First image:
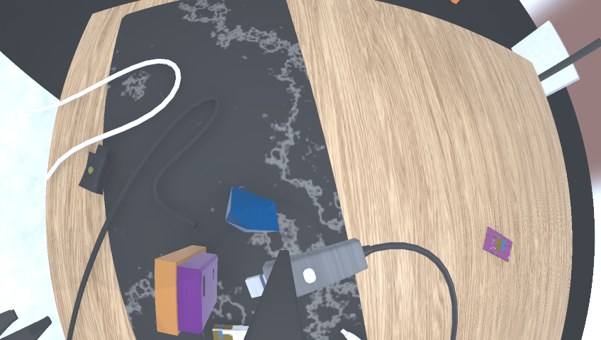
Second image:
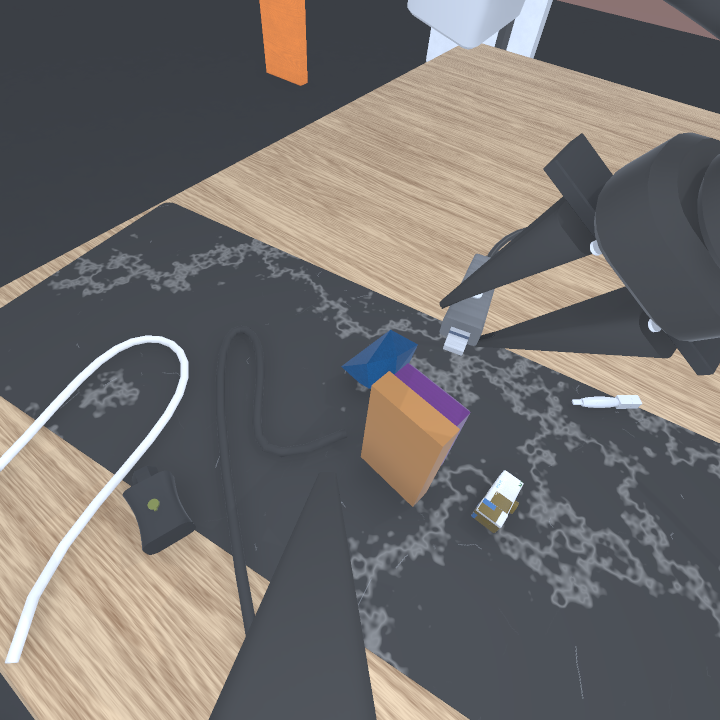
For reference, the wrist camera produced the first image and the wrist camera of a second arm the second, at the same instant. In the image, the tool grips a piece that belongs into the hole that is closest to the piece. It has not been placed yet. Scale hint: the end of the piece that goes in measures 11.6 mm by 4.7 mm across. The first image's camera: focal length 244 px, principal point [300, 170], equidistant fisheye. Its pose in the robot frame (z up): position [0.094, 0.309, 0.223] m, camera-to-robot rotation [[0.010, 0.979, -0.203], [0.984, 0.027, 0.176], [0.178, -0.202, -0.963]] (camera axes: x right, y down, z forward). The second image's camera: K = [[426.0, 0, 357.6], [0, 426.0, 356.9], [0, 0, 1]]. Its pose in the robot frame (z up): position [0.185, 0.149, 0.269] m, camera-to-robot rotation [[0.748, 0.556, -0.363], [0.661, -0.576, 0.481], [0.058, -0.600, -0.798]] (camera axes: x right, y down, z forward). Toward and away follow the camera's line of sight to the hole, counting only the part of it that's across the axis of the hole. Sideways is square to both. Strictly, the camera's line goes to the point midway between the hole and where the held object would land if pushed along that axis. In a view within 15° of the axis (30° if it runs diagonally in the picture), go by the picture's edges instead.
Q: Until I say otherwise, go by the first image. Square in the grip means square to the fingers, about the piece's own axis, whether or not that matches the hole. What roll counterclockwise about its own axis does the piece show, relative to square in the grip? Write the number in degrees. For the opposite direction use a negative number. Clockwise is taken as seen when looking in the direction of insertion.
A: -30
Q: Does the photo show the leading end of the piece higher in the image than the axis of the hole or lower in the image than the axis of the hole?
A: Higher
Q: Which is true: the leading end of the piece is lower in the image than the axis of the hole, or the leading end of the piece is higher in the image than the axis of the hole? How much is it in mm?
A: 1.5 mm higher
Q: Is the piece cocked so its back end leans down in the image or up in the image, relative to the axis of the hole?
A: Up
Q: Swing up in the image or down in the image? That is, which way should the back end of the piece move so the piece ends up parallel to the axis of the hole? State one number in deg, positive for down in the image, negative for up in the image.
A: +17
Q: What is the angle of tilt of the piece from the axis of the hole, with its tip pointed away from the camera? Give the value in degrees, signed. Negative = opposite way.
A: +16
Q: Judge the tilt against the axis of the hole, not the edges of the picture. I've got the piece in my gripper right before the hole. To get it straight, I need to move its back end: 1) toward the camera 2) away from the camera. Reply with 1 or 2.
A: 2
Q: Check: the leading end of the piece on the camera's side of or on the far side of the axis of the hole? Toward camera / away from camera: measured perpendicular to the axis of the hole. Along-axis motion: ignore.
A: Camera's side
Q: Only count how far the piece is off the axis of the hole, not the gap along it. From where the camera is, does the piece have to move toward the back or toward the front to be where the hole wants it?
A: back
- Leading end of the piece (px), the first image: [249, 288]
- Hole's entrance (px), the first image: [204, 286]
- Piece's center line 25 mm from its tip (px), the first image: [289, 277]
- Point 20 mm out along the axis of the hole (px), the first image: [236, 289]
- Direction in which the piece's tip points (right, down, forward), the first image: [-0.95, 0.30, -0.07]
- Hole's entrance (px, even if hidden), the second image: [424, 383]
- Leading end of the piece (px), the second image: [452, 350]
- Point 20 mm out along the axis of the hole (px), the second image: [447, 363]
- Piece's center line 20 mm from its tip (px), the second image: [463, 323]
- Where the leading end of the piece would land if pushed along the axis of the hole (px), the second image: [422, 377]
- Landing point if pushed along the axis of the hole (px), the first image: [202, 283]
